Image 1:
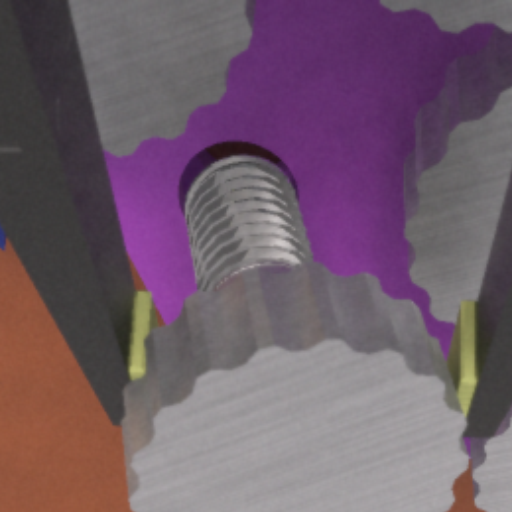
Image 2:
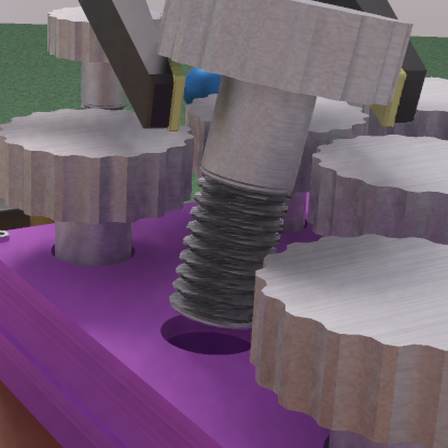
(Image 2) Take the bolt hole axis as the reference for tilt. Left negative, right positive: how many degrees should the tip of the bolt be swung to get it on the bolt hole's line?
10°
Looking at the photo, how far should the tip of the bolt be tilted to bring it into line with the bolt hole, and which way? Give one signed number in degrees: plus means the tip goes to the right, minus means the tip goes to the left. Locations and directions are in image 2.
10°
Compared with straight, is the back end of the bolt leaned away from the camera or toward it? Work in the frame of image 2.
Away from the camera
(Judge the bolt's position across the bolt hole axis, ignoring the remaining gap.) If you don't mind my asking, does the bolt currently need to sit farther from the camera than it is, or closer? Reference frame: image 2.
closer
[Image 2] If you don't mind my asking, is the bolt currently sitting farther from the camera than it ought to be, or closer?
farther
